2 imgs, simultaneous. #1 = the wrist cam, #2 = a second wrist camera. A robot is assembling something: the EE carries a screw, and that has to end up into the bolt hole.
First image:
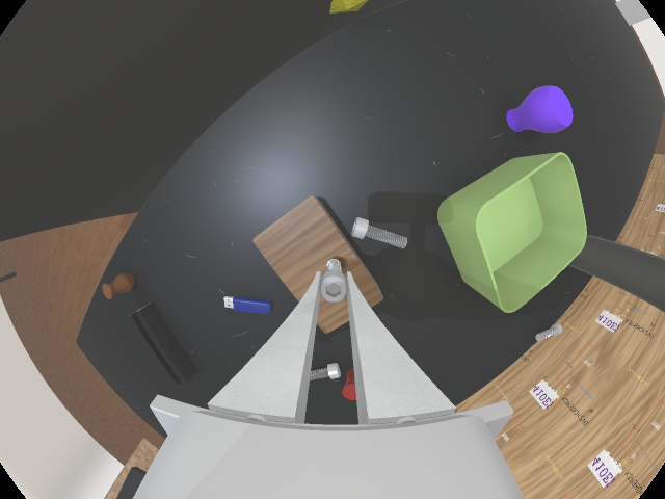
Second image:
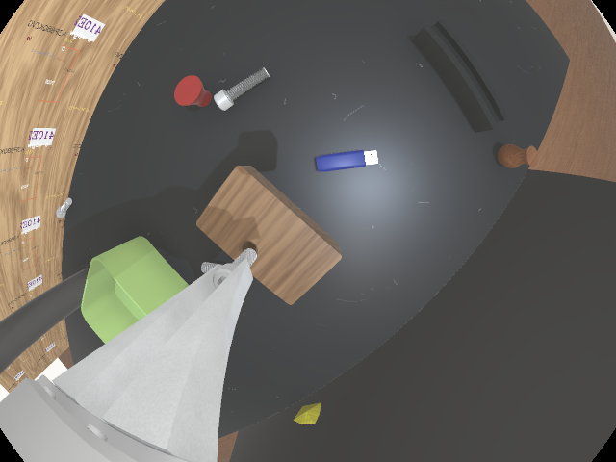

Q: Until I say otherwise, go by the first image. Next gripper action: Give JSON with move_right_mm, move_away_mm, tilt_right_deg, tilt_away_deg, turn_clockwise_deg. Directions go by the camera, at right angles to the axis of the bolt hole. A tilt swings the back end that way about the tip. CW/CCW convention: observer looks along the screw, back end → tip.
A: {"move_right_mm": 3.6, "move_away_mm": 2.5, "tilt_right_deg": 0, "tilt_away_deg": -1, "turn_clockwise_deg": 0}
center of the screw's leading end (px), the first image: (334, 265)
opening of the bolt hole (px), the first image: (338, 265)
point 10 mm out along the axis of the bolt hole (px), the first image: (338, 268)
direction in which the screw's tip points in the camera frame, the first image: [0.01, -0.24, 0.97]
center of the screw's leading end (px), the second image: (250, 254)
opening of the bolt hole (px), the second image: (248, 249)
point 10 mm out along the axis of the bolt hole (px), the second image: (244, 253)
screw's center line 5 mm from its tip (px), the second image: (248, 257)
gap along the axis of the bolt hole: 8 mm
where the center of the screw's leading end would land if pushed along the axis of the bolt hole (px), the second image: (252, 251)
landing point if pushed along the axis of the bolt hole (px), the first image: (334, 262)
